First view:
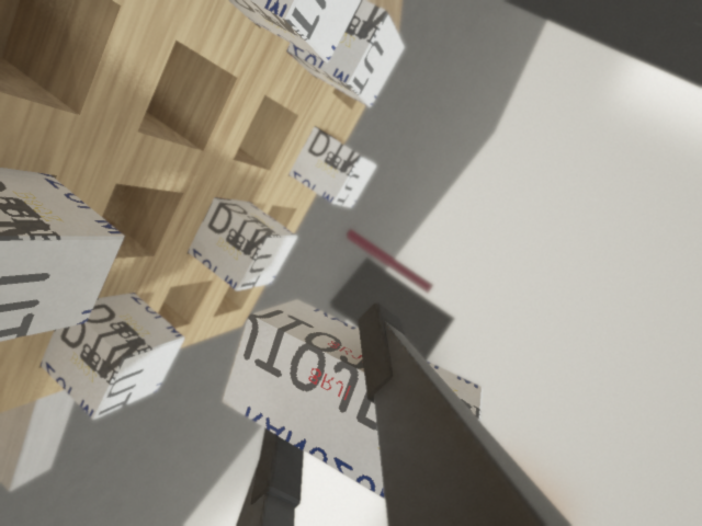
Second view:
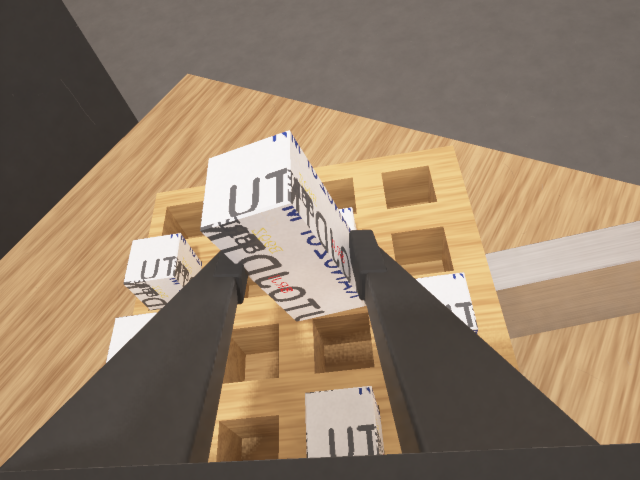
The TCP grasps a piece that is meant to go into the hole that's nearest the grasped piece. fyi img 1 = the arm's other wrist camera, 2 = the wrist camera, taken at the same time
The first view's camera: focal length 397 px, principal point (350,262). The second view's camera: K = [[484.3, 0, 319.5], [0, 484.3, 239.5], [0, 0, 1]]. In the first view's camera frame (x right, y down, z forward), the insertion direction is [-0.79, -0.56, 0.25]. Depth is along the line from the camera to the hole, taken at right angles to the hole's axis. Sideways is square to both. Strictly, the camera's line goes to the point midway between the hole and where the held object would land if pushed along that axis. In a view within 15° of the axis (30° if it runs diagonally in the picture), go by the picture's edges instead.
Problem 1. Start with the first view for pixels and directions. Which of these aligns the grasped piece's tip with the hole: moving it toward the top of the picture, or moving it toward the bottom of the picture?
up

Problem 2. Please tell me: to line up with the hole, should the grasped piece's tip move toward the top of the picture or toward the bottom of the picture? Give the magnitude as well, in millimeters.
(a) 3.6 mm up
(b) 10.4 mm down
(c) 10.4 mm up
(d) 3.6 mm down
a

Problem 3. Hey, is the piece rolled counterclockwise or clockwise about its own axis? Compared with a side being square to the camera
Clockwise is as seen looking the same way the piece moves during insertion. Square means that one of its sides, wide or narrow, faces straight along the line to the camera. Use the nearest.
counterclockwise

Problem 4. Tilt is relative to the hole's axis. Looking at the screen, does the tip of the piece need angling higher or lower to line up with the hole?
Higher

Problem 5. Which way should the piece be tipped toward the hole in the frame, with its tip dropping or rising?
rising

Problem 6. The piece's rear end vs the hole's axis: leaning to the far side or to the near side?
near side

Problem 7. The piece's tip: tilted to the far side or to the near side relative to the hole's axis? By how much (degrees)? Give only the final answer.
far side, 6°
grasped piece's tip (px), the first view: (261,345)
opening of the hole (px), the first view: (137,224)
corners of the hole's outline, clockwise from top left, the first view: (115,183), (183,192), (154,256), (83,260)
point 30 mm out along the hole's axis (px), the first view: (222,292)
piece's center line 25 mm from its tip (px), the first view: (361,398)
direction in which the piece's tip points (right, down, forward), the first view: [-0.88, -0.37, 0.29]
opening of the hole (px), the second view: (342,342)
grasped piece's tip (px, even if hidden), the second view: (329,282)
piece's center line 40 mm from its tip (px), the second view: (259,195)
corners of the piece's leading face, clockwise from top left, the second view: (297,261), (358,245), (365,305), (298,320)
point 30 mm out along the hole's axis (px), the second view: (328,303)
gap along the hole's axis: 45.8 mm
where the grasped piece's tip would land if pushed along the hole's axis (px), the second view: (350,347)
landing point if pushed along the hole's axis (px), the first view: (125,233)
